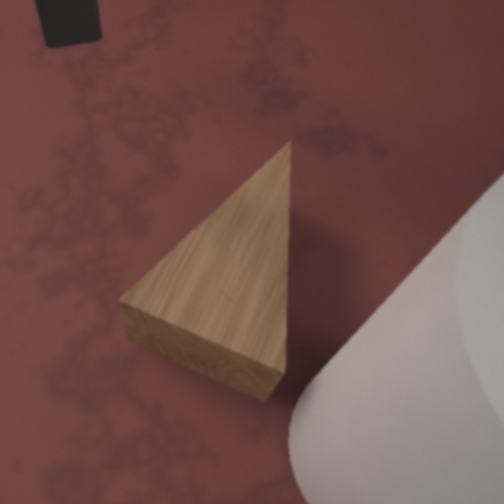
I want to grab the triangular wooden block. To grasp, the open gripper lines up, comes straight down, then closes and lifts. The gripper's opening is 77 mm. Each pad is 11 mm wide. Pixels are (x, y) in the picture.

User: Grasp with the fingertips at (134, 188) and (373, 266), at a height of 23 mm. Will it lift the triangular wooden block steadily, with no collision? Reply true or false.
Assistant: true
